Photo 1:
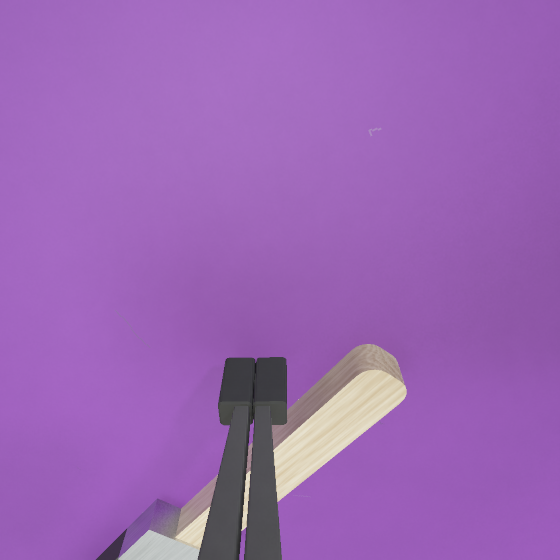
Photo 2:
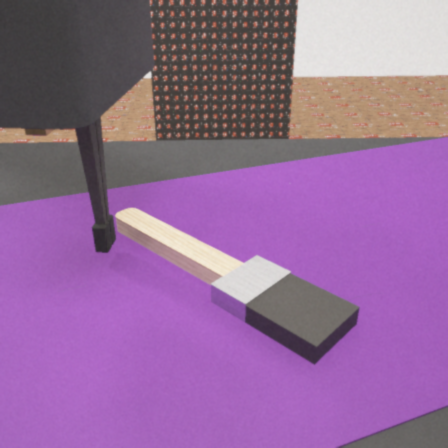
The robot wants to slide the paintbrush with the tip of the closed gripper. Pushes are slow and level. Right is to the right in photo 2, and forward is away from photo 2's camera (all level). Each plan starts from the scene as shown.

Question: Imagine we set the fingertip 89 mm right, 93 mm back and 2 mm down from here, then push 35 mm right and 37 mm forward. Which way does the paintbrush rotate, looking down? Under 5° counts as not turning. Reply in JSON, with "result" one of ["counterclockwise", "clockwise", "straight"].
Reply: {"result": "counterclockwise"}

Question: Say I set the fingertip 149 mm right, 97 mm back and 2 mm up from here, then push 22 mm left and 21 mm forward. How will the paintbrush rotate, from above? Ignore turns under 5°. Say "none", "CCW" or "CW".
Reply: none

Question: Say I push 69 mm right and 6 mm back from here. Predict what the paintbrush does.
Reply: It slides, and turns clockwise by about 20° (seen from above).
